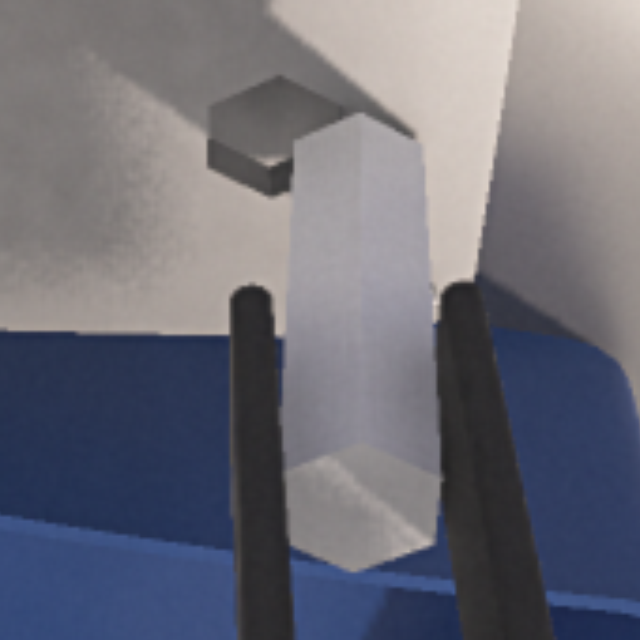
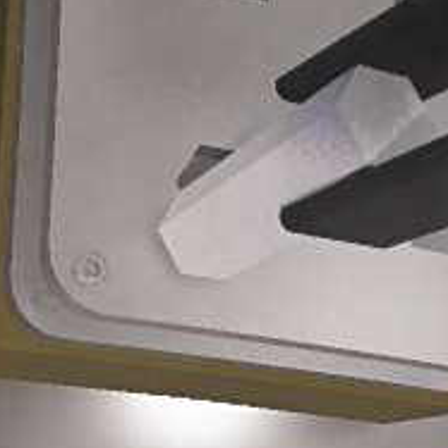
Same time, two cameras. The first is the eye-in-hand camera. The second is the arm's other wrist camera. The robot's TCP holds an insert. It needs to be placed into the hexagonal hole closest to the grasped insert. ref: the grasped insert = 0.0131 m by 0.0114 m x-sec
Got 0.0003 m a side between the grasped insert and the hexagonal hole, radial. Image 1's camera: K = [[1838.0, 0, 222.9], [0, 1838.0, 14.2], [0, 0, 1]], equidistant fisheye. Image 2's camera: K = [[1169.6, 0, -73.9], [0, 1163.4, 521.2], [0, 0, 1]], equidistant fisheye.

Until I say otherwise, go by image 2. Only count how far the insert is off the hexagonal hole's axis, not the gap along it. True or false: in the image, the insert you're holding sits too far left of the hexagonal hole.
True
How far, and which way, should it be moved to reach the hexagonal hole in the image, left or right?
4 mm right
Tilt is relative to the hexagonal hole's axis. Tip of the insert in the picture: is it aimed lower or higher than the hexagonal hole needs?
lower
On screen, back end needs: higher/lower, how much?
Lower, 4.2°
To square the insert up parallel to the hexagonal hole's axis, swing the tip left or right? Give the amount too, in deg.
Right, 4.4 degrees
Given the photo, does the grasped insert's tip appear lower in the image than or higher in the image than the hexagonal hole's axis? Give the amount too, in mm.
Lower, 7 mm
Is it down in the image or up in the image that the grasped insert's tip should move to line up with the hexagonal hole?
Up
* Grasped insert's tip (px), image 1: (357, 174)
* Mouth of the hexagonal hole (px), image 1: (275, 138)
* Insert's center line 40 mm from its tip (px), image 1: (357, 488)
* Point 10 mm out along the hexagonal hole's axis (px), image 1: (280, 211)
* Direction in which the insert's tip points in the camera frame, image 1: [0.06, -0.49, 0.87]
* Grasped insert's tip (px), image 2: (201, 236)
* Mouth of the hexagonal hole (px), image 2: (222, 189)
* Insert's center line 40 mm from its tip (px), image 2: (376, 126)
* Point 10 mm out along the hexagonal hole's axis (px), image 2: (254, 168)
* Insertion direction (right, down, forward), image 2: [-0.18, 0.00, 0.98]
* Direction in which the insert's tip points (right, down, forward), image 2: [-0.25, 0.08, 0.96]
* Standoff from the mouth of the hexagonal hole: 1 mm
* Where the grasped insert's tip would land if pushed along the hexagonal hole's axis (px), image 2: (199, 237)
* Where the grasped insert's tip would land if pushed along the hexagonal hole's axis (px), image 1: (356, 168)
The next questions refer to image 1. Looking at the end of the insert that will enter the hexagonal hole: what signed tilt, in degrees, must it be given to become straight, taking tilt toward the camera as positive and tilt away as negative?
4.7°
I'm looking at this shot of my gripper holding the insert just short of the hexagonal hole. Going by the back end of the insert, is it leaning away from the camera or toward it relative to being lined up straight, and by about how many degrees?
Toward the camera, 4.7°
